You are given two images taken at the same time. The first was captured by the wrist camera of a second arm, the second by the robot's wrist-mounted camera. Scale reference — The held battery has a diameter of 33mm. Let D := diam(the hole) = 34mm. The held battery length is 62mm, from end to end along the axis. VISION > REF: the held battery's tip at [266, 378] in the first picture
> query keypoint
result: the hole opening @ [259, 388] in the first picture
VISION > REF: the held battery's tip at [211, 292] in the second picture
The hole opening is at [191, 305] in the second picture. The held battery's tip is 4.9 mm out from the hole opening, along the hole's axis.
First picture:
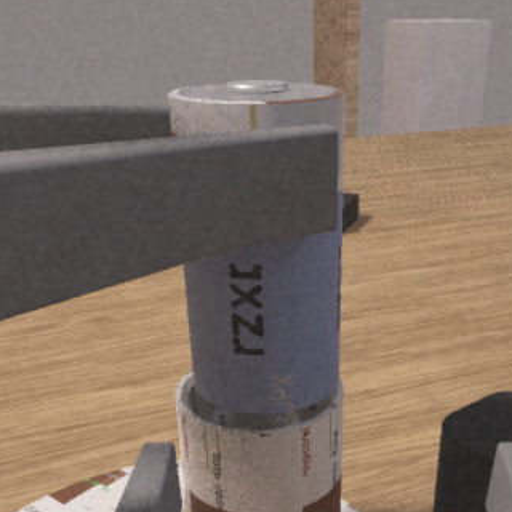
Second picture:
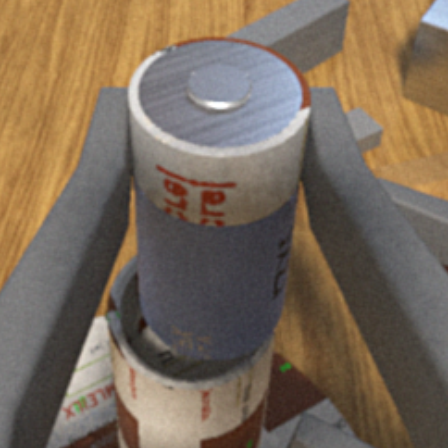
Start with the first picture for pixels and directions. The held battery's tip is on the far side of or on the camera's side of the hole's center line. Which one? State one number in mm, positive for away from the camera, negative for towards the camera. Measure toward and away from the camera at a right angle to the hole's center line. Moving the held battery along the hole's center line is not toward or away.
-4.2
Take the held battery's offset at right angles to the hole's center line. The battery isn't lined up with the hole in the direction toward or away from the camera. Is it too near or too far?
Too near
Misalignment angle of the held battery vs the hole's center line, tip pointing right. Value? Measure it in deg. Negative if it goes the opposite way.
0
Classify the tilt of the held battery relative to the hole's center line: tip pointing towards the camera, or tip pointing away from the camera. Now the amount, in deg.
0°
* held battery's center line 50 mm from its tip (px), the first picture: [259, 151]
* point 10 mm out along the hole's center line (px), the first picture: [258, 349]
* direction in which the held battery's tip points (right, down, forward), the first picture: [0.01, 0.88, 0.47]
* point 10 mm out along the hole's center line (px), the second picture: [192, 279]
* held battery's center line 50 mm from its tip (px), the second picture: [217, 133]
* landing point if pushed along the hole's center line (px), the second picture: [210, 305]
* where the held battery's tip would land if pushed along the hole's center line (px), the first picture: [267, 396]
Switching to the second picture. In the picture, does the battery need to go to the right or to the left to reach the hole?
It needs to go to the left.
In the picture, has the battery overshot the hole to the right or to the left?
It has overshot to the right.
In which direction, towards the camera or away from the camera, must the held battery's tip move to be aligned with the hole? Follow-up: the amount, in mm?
towards, 0.3 mm
